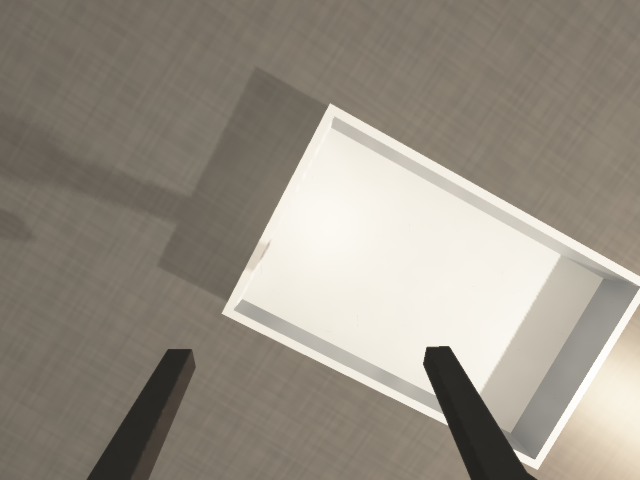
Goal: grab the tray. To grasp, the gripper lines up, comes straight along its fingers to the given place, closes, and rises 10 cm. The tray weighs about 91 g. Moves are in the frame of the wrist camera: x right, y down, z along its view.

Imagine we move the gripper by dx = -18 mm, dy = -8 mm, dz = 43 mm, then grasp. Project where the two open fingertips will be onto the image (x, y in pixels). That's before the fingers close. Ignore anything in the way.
(193, 311) and (363, 310)

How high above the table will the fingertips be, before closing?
7 mm

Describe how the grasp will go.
It's held firmly, and lifts cleanly.

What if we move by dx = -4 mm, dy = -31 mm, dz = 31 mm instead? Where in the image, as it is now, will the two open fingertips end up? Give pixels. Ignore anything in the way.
(212, 269) and (395, 269)

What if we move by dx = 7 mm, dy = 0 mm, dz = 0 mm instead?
(213, 358) and (443, 356)

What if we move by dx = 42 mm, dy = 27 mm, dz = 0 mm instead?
(304, 429) and (532, 425)

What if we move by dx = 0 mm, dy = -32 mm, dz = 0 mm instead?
(194, 273) and (424, 272)

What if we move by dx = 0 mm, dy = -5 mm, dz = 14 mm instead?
(207, 334) and (413, 333)

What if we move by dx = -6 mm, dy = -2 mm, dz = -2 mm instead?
(176, 356) and (411, 353)
